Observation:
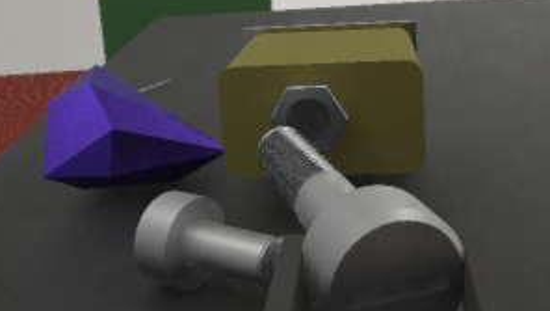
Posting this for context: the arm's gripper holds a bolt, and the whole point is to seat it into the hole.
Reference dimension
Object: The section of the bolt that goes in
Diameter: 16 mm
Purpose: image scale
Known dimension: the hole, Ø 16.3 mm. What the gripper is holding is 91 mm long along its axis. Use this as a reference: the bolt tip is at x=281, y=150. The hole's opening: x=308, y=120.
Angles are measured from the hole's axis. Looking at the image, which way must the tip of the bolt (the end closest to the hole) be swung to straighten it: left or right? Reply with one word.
right
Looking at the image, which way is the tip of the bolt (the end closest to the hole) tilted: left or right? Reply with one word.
left
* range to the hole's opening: 25.6 cm
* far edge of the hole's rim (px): x=301, y=140
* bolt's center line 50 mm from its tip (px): x=331, y=209
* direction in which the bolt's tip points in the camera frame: [-0.29, -0.17, 0.94]
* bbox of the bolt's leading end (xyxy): [258, 127, 304, 173]
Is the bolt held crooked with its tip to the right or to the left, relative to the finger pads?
left
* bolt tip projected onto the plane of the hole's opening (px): x=293, y=116
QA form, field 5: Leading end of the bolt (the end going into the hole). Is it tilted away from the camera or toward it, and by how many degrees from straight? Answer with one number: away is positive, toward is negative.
8°
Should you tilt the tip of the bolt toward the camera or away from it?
toward
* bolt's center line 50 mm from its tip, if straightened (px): x=257, y=219
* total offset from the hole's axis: 5.5 mm
